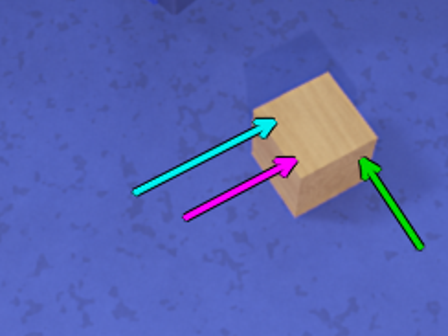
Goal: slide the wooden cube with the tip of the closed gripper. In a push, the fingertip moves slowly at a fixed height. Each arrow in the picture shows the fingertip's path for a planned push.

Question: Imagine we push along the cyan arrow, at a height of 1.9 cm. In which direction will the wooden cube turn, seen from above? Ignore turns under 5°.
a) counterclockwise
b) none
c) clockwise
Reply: c
